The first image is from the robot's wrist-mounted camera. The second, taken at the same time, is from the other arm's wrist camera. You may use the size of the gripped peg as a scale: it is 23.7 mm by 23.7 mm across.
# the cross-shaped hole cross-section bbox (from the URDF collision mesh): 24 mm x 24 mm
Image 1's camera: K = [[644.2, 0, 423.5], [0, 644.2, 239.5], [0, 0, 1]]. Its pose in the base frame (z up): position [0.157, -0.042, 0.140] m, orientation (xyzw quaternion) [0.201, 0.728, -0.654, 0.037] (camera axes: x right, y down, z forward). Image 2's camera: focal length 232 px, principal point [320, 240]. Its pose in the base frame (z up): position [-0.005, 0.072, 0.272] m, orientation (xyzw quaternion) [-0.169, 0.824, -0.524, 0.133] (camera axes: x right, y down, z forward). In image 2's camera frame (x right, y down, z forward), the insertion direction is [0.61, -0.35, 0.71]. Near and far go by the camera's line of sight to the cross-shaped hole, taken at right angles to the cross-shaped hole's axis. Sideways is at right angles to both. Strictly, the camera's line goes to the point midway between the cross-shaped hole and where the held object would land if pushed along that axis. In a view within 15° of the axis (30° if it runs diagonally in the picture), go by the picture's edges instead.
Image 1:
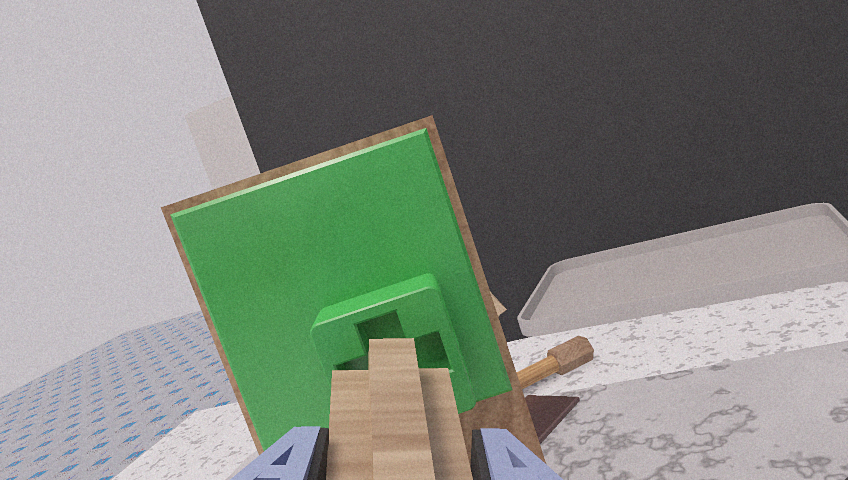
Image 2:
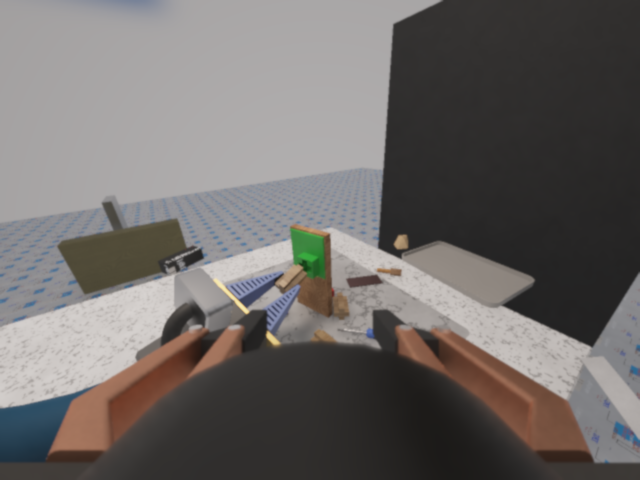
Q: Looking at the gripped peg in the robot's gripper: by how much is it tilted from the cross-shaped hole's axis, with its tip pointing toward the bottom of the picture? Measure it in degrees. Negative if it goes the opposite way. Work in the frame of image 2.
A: -11

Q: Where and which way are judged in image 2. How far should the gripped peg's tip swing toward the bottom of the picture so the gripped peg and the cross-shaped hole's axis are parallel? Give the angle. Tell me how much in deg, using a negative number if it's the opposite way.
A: +11

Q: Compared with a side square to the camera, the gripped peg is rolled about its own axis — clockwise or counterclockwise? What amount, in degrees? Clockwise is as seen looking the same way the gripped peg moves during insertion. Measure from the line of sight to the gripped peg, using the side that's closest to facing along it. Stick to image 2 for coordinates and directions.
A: Counterclockwise, 23°

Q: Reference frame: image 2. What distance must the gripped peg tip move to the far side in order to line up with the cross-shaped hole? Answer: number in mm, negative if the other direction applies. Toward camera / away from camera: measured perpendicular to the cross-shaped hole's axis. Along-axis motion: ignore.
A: -1.3

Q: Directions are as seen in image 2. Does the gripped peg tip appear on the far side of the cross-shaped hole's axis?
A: Yes

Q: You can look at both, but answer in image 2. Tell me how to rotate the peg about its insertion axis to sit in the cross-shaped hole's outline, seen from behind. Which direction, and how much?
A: Counterclockwise, 20 degrees

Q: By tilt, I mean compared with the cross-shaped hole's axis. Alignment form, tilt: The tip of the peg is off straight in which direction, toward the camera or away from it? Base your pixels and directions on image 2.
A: The tip is off straight by 12° toward the camera.
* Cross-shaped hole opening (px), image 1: [393, 368]
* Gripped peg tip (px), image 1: [390, 387]
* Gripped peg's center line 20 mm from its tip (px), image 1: [395, 455]
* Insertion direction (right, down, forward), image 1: [-0.03, -0.14, 0.99]
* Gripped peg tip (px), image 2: [300, 270]
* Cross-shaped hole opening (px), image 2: [304, 267]
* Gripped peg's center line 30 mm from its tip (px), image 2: [286, 285]
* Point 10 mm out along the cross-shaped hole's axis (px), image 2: [300, 270]
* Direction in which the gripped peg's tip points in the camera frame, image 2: [0.59, -0.59, 0.55]
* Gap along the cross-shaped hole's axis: 8.7 mm
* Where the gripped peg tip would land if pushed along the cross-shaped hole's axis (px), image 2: [304, 267]
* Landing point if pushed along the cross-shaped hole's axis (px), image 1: [391, 372]

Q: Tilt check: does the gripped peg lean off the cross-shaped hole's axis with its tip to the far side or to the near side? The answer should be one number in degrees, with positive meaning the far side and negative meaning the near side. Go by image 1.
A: -15

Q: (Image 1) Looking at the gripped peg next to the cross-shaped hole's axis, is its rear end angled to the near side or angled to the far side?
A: Far side

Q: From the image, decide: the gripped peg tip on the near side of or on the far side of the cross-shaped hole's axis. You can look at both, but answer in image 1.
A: Far side

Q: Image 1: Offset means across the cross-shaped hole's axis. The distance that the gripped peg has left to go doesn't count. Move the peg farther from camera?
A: No
